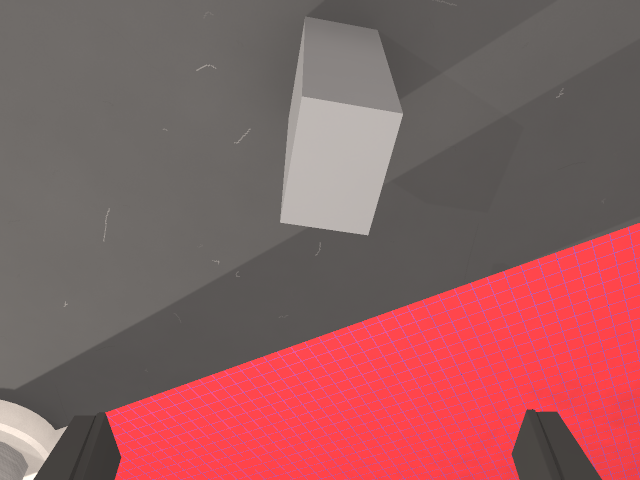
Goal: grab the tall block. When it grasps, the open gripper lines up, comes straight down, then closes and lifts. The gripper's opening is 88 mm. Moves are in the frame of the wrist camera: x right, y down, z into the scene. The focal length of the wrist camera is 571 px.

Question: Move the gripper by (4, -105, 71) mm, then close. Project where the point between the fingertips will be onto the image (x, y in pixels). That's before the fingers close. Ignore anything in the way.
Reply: (330, 57)

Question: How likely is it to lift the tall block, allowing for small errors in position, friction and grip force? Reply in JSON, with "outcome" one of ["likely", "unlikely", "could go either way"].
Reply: {"outcome": "could go either way"}

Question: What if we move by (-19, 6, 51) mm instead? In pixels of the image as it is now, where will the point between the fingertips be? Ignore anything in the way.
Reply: (256, 397)

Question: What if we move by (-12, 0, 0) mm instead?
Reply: (262, 433)
